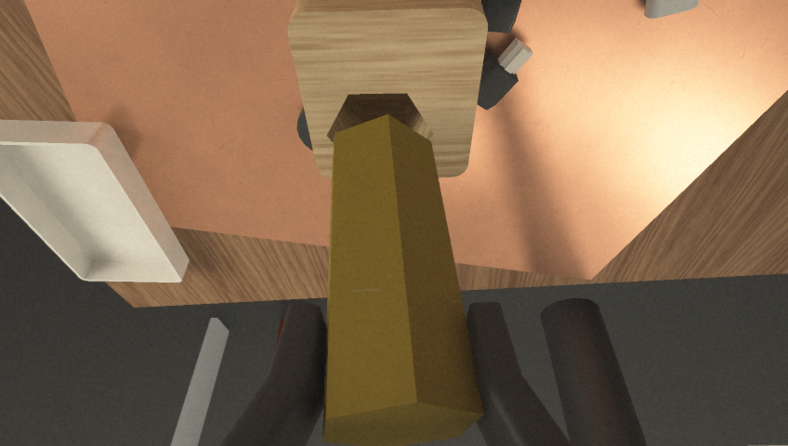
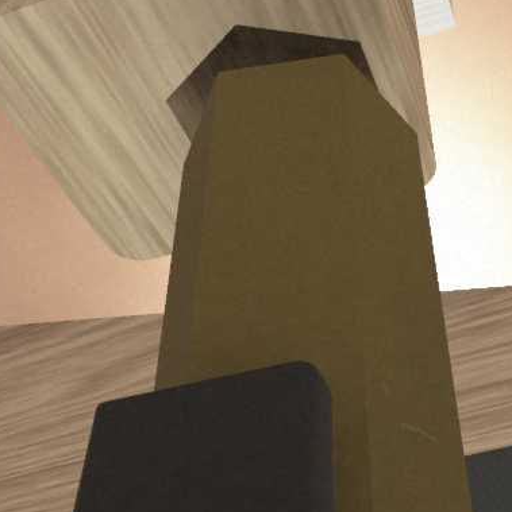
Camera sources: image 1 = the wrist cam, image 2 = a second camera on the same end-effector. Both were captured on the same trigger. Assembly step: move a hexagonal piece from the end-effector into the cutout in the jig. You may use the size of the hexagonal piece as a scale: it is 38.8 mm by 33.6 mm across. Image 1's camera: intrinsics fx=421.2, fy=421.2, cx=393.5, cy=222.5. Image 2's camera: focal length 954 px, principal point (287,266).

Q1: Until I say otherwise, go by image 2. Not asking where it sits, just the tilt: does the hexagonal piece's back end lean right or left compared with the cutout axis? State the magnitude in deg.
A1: 0°
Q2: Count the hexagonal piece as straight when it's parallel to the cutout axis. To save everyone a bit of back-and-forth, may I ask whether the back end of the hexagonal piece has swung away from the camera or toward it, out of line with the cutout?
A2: Toward
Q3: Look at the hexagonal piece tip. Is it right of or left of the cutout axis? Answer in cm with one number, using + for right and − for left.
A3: 0.29
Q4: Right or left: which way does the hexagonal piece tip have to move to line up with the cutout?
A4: Left
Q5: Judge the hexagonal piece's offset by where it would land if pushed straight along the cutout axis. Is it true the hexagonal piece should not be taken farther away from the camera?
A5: No
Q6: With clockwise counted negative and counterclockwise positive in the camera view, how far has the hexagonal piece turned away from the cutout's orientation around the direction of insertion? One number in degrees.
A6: +19°
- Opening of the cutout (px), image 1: (380,134)
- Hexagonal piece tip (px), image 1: (380,158)
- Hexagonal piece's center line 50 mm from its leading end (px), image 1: (388,276)
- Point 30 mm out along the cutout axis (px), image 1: (377,192)
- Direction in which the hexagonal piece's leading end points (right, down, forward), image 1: [-0.07, -0.77, 0.63]
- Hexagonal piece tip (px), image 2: (298,149)
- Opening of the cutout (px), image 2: (281,115)
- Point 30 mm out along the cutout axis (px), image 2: (279,245)
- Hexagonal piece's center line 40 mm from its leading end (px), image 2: (298,334)
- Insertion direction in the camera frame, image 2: [0.00, -0.76, 0.65]
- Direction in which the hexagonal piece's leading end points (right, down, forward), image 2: [0.01, -0.71, 0.70]
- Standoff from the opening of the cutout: 0.98 cm
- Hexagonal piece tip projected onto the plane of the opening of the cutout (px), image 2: (298,110)
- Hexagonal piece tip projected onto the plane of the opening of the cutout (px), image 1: (380,141)
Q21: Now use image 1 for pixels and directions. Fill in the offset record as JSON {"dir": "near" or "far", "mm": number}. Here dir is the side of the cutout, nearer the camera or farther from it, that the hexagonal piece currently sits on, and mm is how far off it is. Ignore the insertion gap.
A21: {"dir": "far", "mm": 3.1}
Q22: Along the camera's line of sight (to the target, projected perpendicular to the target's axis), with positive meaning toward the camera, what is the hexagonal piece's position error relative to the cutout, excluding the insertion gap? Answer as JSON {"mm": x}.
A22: {"mm": -3.1}
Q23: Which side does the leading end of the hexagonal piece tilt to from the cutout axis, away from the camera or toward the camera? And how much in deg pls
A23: Toward, 1°
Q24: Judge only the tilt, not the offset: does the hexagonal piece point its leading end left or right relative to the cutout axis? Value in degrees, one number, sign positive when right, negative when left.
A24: -4
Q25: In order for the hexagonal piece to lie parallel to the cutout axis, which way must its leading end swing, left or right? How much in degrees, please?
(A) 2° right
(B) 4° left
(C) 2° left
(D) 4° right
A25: D
